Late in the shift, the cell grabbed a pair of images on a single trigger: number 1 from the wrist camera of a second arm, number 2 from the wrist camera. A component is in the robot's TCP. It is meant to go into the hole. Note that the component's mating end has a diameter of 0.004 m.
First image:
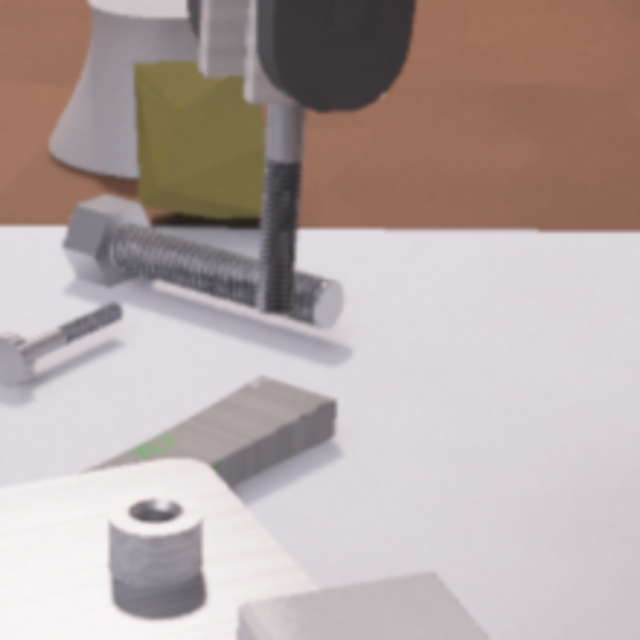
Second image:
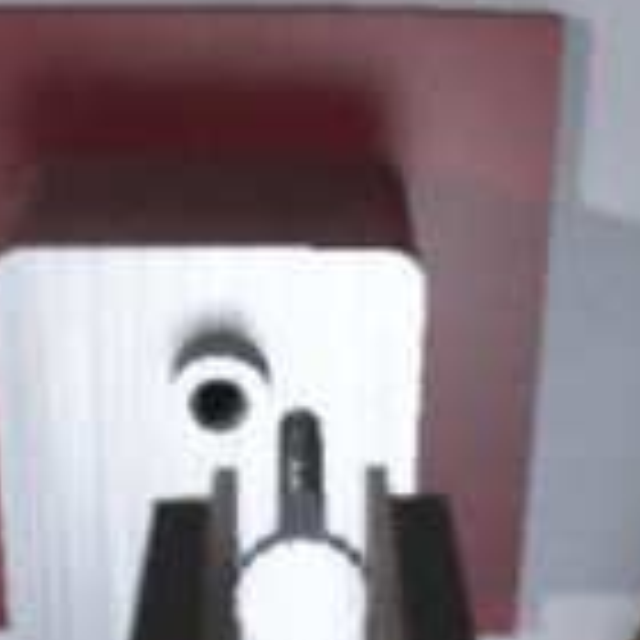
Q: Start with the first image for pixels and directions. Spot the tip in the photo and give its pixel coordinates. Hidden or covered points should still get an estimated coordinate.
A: [274, 310]

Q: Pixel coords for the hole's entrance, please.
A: [155, 511]

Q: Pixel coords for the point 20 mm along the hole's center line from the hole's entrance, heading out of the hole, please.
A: [157, 340]

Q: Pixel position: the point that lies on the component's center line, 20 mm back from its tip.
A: [286, 123]

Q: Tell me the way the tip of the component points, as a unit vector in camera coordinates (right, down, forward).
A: [-0.09, 0.95, 0.29]

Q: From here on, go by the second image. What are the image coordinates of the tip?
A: [299, 426]

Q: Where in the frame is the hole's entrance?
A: [218, 405]

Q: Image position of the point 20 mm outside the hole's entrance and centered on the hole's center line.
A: [211, 500]

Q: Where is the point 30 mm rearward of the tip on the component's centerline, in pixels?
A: [302, 596]

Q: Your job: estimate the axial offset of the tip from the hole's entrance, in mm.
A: 24.9 mm

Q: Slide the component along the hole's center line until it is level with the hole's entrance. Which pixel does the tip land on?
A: [298, 314]

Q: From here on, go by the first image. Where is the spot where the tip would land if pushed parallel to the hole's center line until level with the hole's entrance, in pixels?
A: [267, 525]

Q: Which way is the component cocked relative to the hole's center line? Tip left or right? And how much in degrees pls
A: Left, 2.0 deg

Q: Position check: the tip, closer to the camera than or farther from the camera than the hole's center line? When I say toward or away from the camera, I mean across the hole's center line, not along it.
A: Closer
